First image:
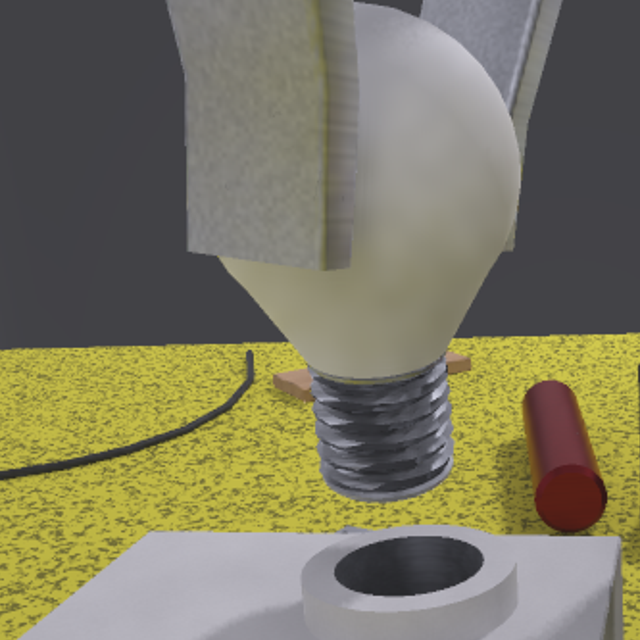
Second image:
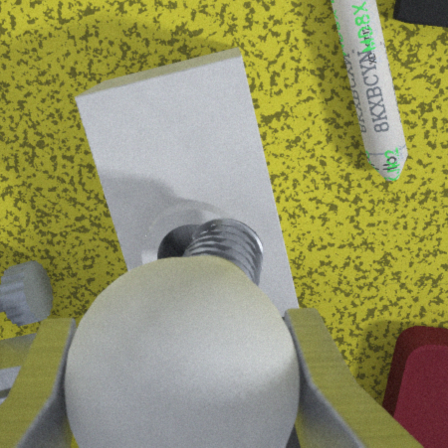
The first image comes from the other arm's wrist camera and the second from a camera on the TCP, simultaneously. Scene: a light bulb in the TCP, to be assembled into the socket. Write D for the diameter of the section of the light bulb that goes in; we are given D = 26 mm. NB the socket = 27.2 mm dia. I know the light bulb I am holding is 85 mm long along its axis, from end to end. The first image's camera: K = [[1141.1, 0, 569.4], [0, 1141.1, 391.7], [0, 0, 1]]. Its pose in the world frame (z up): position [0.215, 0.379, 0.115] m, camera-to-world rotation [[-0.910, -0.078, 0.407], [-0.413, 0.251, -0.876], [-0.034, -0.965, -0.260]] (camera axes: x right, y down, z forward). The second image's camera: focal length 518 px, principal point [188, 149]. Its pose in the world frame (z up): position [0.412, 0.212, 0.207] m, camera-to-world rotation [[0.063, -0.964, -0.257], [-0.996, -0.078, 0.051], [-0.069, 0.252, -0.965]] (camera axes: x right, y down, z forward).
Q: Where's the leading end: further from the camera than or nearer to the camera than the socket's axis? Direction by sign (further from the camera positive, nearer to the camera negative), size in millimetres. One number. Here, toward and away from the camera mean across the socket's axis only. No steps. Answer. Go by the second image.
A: -10.7
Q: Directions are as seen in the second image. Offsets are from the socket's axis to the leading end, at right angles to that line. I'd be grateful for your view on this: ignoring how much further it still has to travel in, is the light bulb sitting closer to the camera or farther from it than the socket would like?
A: closer
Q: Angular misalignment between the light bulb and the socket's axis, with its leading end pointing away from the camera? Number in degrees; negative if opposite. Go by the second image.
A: -6
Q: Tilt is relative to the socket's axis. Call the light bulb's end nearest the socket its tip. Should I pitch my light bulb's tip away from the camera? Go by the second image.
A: Yes.
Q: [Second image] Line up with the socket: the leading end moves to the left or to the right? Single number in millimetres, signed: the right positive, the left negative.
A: -11.7
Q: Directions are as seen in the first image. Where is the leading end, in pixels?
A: [388, 469]
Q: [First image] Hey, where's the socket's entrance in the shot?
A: [409, 564]
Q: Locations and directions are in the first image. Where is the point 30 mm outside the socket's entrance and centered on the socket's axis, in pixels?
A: [397, 406]
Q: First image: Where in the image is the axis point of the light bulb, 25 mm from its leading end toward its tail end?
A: [377, 351]
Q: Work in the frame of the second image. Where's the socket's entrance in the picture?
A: [193, 258]
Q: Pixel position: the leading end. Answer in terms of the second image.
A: [227, 249]
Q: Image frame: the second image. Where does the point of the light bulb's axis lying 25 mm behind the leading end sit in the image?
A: [211, 292]
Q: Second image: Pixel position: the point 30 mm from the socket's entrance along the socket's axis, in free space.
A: [188, 301]
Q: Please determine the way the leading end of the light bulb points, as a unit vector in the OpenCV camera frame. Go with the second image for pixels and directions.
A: [0.25, -0.33, 0.91]
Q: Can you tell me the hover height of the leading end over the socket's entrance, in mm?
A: 13.2
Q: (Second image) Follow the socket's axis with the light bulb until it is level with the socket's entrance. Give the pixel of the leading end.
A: [227, 233]
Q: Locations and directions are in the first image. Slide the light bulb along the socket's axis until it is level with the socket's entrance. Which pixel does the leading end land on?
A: [393, 533]
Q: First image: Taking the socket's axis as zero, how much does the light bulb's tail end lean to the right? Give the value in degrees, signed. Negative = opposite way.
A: -1
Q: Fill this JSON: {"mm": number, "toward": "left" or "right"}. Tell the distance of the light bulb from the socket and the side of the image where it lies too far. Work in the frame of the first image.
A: {"mm": 2.5, "toward": "left"}
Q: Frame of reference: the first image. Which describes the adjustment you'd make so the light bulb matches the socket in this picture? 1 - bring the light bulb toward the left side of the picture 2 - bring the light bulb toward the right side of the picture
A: 2
